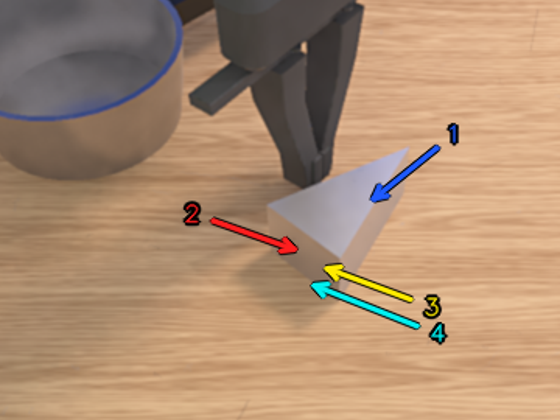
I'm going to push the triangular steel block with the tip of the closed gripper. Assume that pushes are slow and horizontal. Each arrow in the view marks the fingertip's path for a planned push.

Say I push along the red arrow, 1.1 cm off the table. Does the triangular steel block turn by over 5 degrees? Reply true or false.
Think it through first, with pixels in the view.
The push goes from (213, 220) to (294, 249).
In the view, it goes mostly right.
The center of mass is at (339, 224). Projected to the push's height, it's at (339, 231).
The push's line passes below the center of mass.
Pushing right, below the center of mass, turns it counterclockwise.
Answer: true
